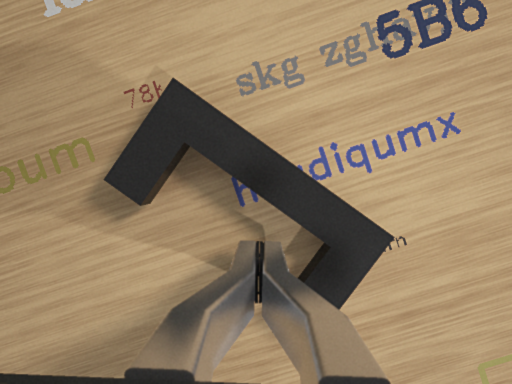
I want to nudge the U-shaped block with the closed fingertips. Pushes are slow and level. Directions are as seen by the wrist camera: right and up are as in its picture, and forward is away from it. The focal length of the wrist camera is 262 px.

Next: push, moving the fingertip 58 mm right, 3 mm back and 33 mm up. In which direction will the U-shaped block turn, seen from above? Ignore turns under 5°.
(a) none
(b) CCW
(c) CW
b
